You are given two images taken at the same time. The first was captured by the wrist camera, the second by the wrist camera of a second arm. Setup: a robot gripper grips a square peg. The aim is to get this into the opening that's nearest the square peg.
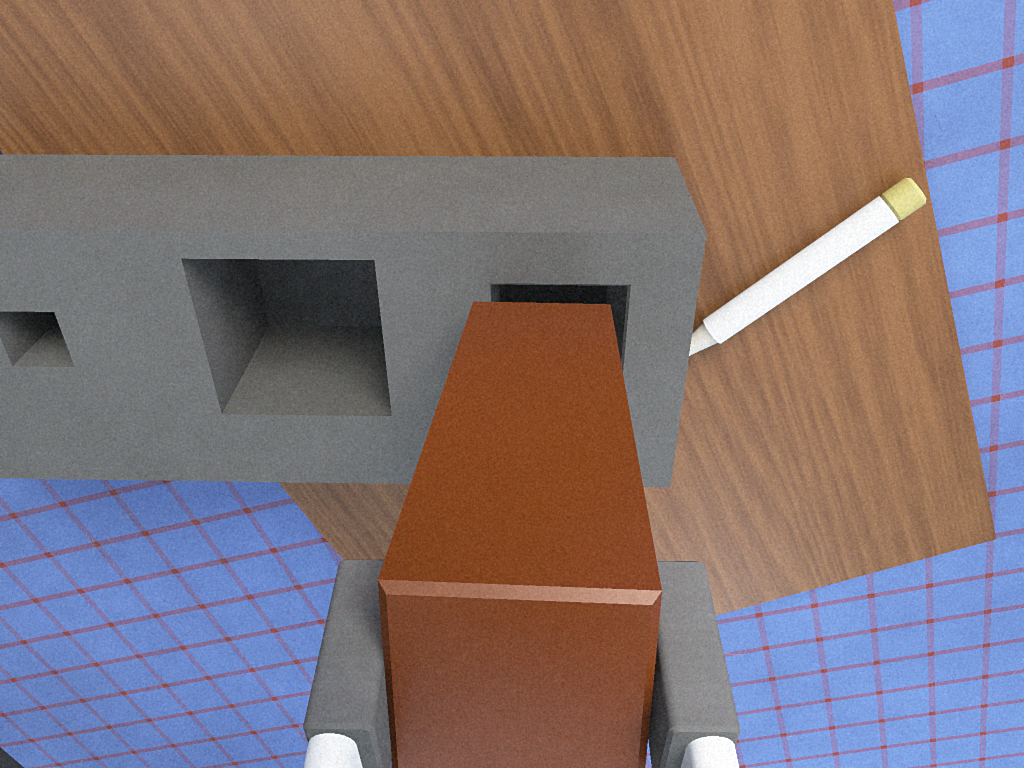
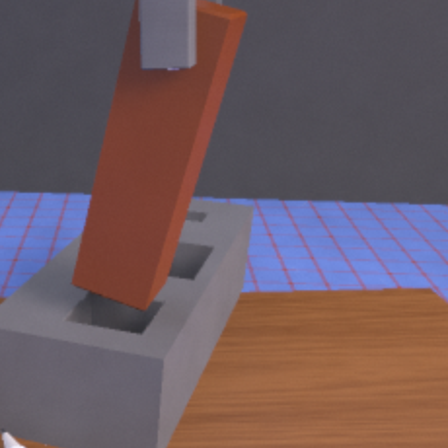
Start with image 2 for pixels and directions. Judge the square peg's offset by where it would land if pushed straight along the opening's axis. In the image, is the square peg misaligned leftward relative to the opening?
No
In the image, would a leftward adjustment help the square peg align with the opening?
Yes
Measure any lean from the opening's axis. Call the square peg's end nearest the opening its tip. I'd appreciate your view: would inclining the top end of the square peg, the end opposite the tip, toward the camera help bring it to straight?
No
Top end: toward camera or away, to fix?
away
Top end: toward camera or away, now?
toward
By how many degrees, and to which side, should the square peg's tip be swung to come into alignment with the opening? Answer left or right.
12 degrees, right
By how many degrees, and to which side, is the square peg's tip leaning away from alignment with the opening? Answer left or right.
12 degrees, left
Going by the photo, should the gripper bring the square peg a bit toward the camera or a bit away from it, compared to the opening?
A bit toward the camera, 4.3 mm.
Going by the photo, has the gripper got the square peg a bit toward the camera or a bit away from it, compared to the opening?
A bit away from the camera, 4.3 mm.
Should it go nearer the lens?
Yes
